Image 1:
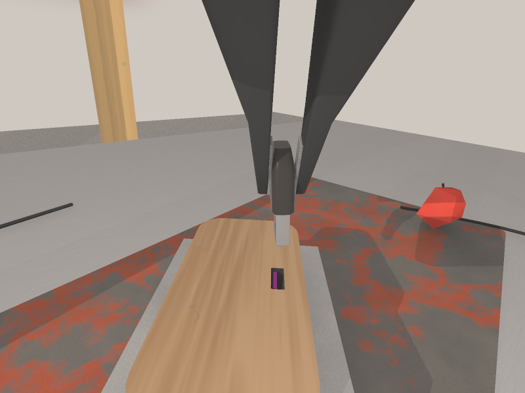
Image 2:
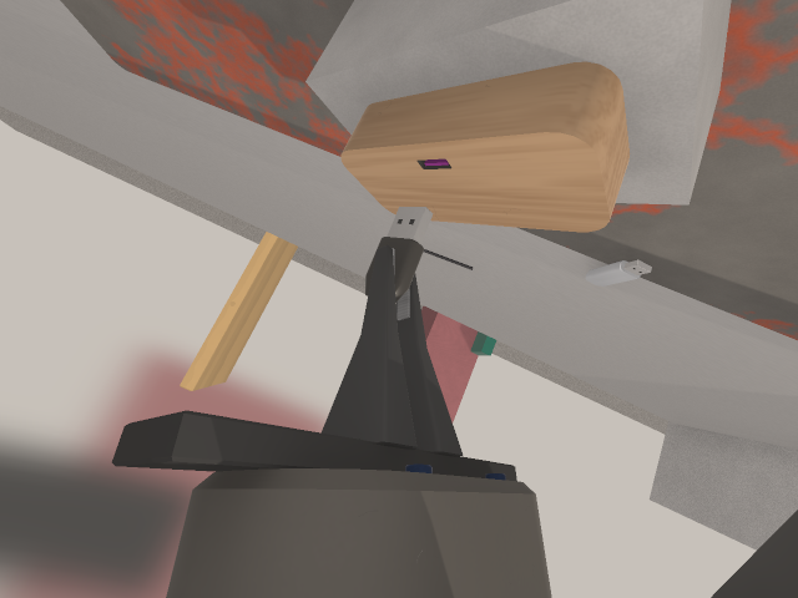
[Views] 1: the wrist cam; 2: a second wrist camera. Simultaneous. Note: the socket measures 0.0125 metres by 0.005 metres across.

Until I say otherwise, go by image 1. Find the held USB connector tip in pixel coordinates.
(281, 236)

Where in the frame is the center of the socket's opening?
(277, 278)

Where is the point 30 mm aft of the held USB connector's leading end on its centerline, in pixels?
(281, 151)

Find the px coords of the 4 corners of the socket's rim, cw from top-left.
(271, 267), (283, 268), (284, 289), (270, 288)

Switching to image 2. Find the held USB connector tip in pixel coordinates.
(416, 209)

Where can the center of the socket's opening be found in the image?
(434, 164)

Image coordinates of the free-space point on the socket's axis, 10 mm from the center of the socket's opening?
(422, 188)

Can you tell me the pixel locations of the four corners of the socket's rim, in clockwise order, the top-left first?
(416, 160), (445, 158), (452, 168), (423, 169)

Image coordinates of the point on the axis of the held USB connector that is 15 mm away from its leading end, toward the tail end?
(399, 250)

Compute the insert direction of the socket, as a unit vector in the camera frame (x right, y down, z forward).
[0.40, -0.89, 0.22]

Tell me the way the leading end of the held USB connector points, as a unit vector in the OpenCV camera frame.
[0.37, -0.91, 0.17]

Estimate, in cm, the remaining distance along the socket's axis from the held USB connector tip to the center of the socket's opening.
1.9 cm

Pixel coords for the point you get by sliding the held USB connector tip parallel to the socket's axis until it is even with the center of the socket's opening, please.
(437, 164)

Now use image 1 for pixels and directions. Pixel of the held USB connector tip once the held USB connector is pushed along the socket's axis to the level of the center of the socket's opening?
(277, 280)

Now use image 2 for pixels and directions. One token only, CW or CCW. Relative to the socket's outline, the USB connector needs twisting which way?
CW

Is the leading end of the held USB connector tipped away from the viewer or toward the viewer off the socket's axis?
Toward

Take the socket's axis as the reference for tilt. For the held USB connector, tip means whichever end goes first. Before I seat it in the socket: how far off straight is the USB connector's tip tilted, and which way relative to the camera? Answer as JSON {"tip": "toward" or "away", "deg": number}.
{"tip": "toward", "deg": 3}

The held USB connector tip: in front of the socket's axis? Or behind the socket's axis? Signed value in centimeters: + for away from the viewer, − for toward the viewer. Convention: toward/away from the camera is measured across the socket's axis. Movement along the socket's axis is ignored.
-0.1

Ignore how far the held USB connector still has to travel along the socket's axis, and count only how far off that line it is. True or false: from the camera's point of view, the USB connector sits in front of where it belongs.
True

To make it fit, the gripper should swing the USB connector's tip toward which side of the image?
Right

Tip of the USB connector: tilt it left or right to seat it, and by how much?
Right by 3°

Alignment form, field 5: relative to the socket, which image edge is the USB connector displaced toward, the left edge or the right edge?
Right edge

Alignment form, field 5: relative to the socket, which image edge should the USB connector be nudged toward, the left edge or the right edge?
Left edge

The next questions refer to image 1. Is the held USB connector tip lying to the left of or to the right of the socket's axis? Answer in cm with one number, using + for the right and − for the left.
0.0
